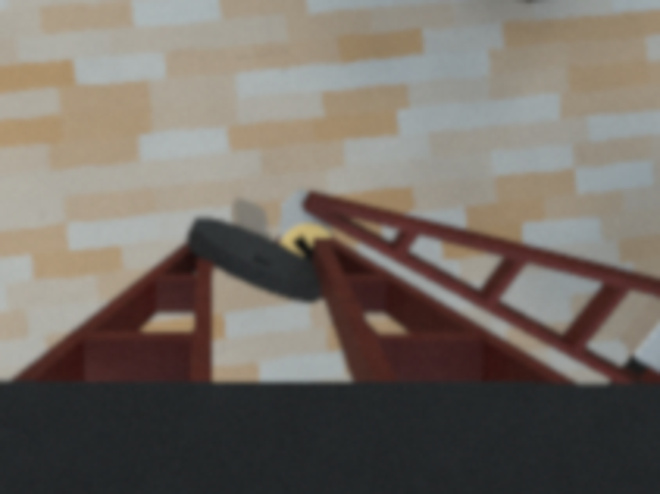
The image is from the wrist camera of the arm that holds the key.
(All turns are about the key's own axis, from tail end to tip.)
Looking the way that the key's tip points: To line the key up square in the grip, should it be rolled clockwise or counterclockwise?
counterclockwise
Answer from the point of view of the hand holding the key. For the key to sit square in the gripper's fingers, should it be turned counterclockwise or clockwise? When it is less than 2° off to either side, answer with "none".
counterclockwise
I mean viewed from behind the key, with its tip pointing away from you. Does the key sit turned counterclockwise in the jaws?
no
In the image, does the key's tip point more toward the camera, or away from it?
away
